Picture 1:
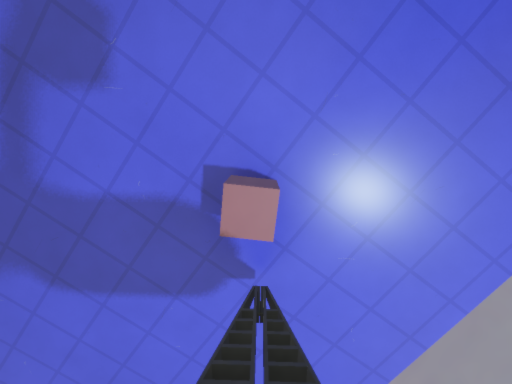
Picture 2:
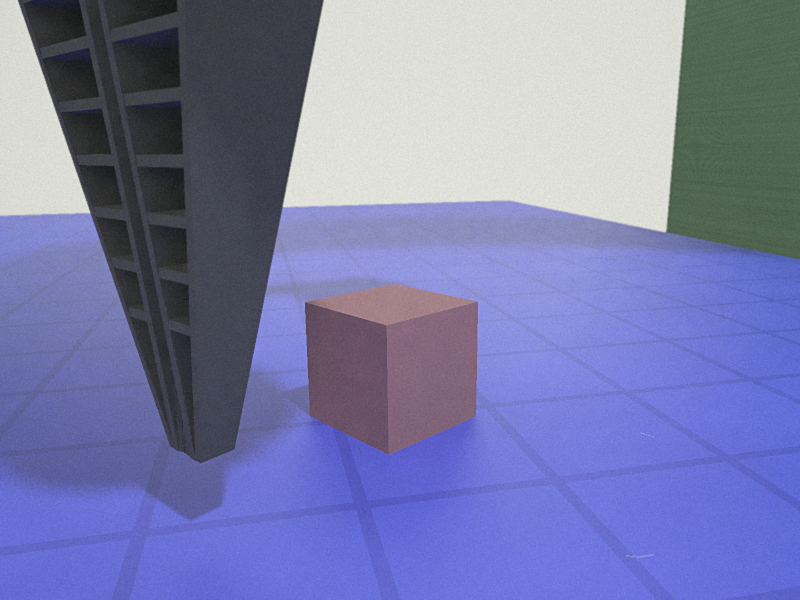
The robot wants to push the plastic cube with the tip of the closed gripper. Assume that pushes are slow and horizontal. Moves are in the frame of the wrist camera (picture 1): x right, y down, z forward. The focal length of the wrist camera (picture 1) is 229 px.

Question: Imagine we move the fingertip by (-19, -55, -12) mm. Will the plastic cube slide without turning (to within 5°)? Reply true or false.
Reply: false
